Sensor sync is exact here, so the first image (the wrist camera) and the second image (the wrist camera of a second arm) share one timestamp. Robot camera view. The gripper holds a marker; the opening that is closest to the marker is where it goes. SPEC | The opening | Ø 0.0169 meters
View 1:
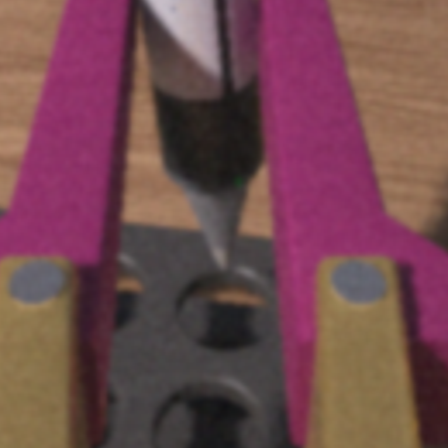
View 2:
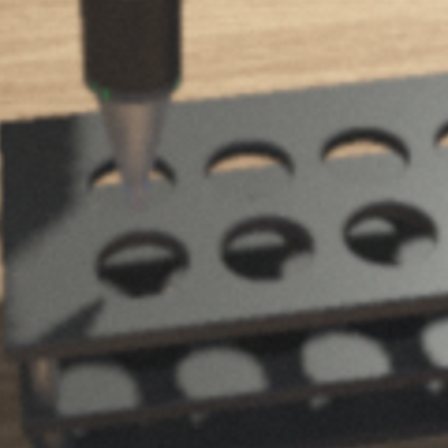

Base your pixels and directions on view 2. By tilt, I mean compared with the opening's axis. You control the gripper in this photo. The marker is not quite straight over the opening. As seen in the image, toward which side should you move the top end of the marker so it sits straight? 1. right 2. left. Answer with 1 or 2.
2
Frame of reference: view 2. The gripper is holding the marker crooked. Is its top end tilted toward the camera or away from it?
away
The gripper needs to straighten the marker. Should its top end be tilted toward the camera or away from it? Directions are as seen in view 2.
toward
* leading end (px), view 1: (224, 263)
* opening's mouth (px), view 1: (226, 306)
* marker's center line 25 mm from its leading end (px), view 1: (213, 159)
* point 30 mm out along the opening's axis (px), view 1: (229, 179)
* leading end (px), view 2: (136, 209)
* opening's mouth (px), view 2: (140, 262)
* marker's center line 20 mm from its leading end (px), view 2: (133, 110)
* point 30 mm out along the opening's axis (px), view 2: (124, 127)
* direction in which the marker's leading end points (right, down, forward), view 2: [-0.04, 0.75, 0.66]
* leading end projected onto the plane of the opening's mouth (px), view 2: (141, 259)
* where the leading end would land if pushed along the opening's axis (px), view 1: (223, 310)
